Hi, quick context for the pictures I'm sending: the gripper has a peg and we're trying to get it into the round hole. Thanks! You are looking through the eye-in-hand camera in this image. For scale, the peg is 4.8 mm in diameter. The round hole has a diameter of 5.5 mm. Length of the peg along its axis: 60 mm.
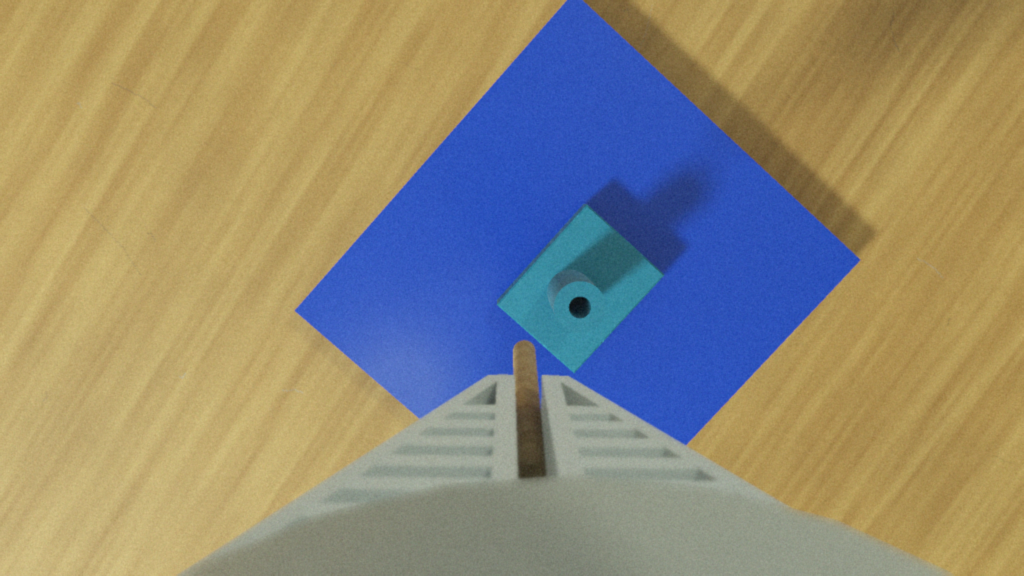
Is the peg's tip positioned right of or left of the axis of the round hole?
left
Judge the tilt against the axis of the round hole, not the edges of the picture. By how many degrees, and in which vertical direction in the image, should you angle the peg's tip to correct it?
7° down
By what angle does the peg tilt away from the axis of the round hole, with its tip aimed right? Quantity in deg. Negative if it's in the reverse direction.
0
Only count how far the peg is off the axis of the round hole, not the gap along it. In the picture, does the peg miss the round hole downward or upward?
It misses downward in the picture.
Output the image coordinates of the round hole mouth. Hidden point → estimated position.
(579, 307)
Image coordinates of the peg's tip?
(524, 349)
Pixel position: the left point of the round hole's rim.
(568, 307)
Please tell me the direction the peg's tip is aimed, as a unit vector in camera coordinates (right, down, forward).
[0.00, -0.24, 0.97]
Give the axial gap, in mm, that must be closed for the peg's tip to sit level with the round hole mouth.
Hard to tell when looking along the axis: probably 9 to 30 mm. A side view would help.
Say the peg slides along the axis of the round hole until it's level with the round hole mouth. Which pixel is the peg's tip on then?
(521, 330)
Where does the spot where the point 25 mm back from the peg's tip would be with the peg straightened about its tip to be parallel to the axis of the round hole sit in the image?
(527, 374)
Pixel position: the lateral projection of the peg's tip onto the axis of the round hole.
(590, 323)
